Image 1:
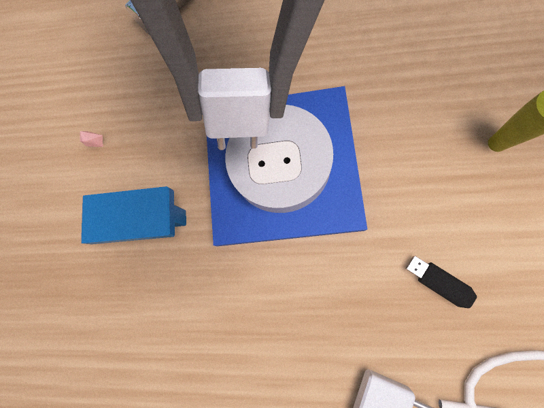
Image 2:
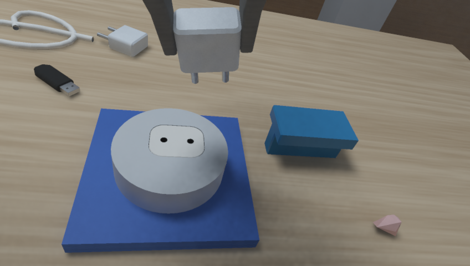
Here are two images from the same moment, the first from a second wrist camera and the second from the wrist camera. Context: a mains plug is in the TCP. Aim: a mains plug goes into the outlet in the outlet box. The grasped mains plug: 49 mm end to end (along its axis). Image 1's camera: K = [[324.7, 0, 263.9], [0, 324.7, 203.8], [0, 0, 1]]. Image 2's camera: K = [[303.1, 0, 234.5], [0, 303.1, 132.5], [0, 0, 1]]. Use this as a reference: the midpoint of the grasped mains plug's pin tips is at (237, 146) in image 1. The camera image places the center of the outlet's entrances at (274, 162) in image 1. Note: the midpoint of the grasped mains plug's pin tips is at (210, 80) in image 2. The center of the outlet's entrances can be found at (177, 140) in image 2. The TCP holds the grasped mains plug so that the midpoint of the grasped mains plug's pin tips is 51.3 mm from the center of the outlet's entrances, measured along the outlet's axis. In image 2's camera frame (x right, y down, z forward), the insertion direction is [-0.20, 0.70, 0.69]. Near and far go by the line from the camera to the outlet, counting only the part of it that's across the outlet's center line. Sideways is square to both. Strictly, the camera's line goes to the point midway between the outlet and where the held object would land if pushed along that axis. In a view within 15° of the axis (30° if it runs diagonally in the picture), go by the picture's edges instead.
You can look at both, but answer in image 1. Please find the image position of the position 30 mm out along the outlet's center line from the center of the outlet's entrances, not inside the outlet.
(269, 147)

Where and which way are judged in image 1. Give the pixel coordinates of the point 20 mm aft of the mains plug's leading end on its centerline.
(236, 123)

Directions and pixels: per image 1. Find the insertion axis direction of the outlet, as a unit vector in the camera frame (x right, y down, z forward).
[0.12, 0.19, 0.97]

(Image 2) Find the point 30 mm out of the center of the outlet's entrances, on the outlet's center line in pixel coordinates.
(180, 109)

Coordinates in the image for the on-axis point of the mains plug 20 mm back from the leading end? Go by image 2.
(209, 59)

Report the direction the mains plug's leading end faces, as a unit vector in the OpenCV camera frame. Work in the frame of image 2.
[-0.04, 0.47, 0.88]

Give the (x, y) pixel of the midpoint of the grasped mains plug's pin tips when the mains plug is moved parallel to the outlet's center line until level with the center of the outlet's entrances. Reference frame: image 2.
(200, 136)

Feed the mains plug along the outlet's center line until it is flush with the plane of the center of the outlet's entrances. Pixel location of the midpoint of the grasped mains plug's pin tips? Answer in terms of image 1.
(251, 171)

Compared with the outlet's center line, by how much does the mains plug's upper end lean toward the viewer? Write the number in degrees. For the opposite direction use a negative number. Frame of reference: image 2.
18

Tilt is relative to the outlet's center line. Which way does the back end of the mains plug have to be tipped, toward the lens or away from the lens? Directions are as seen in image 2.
Away from the lens

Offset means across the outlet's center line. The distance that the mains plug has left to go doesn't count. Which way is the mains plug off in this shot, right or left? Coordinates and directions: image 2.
It's off to the right.

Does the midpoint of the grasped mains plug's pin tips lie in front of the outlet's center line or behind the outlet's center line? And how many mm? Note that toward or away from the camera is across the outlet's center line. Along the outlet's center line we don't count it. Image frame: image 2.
Behind, 6.8 mm

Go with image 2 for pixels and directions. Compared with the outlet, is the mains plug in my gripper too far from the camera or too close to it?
It's too far from the camera.

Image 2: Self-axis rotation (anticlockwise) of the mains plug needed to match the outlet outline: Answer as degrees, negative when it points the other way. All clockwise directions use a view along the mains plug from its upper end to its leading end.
0
